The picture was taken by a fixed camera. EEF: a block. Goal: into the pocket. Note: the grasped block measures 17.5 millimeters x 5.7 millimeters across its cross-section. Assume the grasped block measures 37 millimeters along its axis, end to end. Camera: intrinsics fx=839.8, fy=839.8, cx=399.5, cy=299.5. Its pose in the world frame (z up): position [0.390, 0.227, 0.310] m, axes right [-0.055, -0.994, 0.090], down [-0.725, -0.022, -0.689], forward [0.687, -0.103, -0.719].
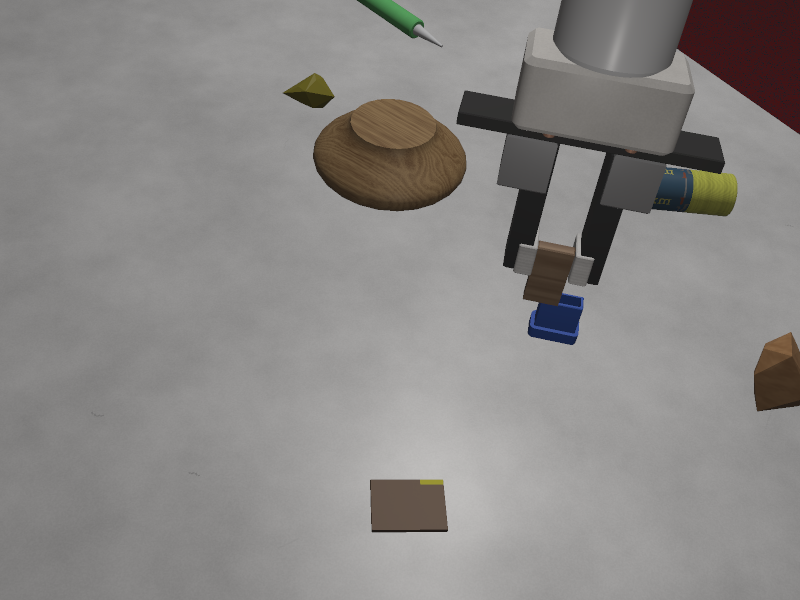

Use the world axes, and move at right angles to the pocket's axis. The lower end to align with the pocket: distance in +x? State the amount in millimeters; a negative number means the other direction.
0.8

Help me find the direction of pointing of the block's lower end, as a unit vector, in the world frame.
[0.04, -0.01, -1.00]

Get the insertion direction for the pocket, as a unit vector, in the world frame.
[0.00, 0.00, -1.00]

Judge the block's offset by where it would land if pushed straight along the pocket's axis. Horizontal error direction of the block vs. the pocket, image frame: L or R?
L

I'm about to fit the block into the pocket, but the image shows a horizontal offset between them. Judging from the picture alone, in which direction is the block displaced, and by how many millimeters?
Left, 10.4 mm.

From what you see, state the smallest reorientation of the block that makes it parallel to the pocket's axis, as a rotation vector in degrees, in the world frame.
[0, 2, 0]

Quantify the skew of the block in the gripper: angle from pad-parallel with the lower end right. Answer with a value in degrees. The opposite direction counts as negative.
-0.1

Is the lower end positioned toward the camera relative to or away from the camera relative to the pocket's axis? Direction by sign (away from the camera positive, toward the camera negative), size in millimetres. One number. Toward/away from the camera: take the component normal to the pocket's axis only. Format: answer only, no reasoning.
-5.2

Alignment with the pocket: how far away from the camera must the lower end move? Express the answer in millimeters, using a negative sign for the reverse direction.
5.2

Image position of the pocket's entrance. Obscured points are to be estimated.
[562, 299]

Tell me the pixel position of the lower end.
[540, 299]

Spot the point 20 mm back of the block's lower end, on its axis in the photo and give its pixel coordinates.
[549, 271]

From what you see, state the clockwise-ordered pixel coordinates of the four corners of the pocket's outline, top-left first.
[545, 290], [581, 298], [580, 307], [544, 299]

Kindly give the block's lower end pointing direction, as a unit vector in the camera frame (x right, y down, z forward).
[-0.08, 0.66, 0.74]

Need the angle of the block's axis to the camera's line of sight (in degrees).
44.0

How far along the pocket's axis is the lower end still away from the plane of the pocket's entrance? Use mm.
0.3 mm

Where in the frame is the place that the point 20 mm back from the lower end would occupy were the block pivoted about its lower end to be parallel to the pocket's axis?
[549, 270]

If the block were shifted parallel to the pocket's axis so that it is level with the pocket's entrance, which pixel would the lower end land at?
[540, 299]

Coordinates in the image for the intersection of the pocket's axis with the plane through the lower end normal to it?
[562, 298]
